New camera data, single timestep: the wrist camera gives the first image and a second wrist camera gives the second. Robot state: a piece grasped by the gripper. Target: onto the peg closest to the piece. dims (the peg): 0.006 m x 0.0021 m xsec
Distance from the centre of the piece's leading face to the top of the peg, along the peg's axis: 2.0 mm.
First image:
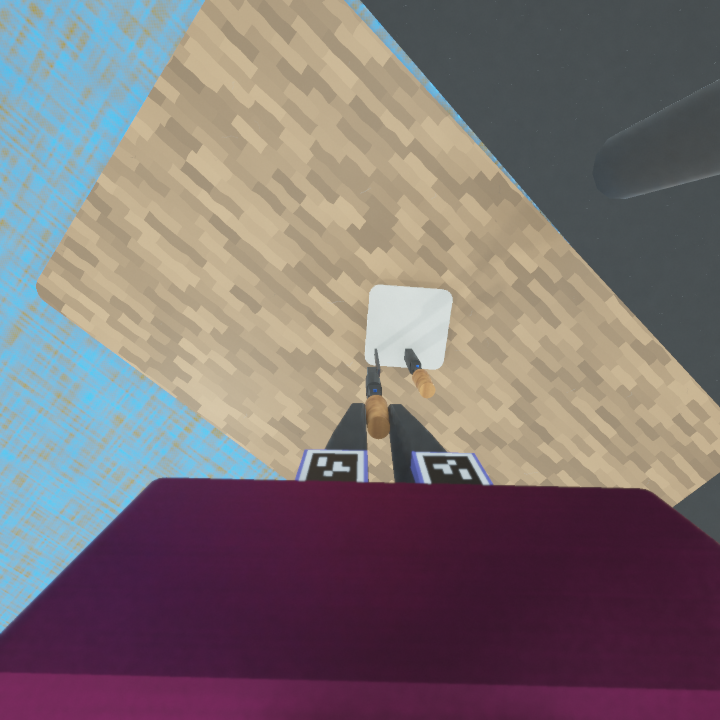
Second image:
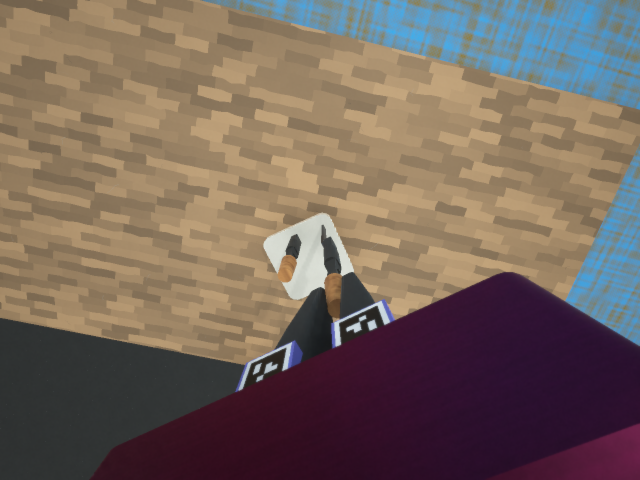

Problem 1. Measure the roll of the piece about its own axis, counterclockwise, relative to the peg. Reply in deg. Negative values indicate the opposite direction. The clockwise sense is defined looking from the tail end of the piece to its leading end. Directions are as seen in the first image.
3
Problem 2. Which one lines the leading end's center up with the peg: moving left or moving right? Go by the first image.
right
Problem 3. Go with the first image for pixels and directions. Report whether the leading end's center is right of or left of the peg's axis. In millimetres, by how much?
5.2 mm left
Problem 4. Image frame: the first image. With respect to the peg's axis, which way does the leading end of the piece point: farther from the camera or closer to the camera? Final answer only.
farther
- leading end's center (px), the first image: (371,373)
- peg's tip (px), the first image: (378,373)
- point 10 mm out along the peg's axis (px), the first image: (379,377)
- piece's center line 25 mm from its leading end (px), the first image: (372,383)
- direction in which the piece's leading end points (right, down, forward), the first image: [0.00, -0.21, 0.98]
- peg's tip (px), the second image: (323,246)
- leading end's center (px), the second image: (329,243)
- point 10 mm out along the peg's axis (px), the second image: (324,250)
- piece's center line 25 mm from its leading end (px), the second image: (331,255)
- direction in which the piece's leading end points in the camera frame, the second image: [-0.01, -0.31, 0.95]
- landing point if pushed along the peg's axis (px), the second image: (329,243)
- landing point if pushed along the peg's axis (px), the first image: (371,373)
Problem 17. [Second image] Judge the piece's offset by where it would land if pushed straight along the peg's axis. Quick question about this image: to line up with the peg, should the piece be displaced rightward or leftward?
It should be displaced leftward.
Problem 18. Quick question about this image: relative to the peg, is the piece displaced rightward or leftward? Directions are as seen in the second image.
It's displaced rightward.
